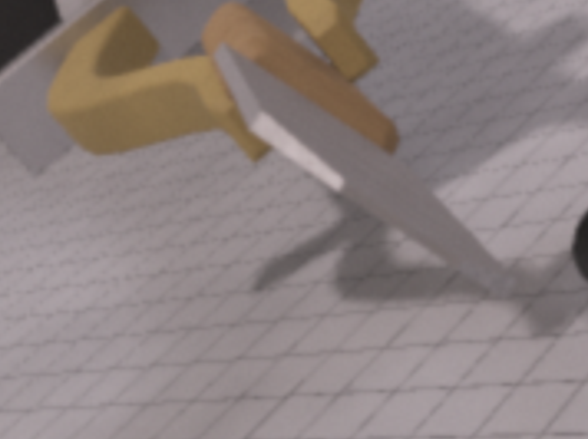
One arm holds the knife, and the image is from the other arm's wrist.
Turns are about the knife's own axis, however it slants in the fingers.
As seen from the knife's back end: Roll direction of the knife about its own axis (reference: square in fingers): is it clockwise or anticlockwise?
Clockwise

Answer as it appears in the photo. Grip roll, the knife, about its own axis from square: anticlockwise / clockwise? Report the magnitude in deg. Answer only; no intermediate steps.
Anticlockwise, 17°
